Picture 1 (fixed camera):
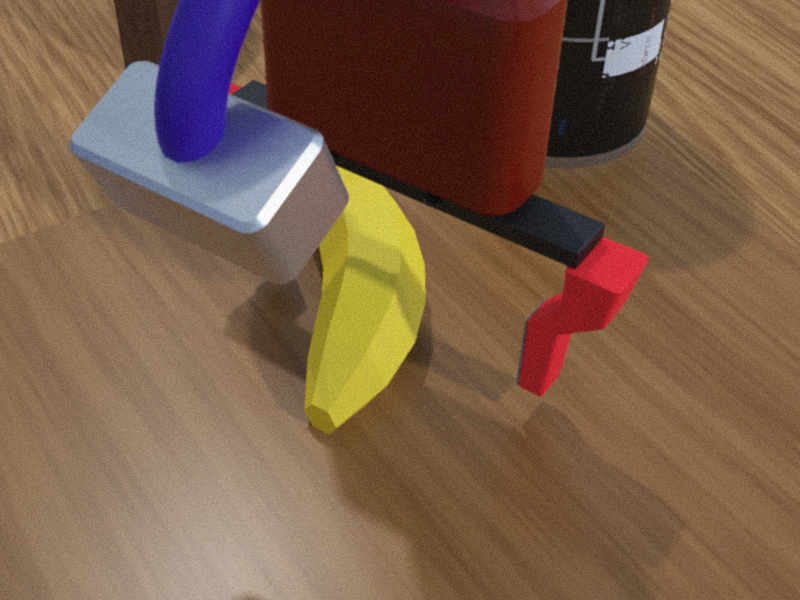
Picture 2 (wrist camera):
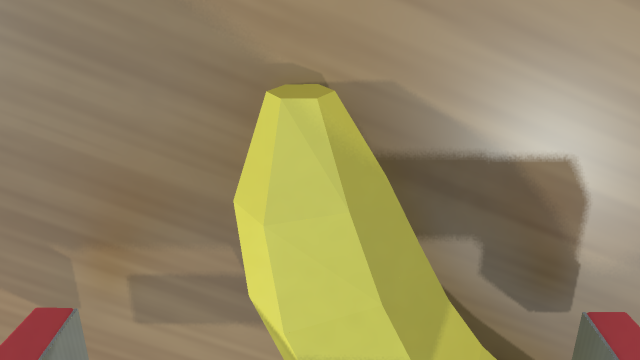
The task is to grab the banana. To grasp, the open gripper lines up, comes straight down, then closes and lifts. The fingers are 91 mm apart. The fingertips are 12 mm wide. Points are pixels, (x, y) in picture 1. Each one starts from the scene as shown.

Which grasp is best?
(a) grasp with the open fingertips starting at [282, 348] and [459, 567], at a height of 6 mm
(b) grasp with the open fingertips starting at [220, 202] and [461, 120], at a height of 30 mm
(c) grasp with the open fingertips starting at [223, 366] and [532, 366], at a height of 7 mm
(c)

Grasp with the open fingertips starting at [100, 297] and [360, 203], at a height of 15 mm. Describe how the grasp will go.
A finger hits the banana on the way in.

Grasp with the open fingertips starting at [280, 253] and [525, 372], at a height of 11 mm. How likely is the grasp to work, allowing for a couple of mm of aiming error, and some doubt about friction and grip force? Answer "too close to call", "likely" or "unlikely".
likely

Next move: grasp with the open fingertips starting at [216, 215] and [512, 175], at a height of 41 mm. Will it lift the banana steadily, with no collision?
No.

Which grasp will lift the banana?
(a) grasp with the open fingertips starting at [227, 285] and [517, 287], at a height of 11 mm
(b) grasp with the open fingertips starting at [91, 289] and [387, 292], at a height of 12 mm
(a)
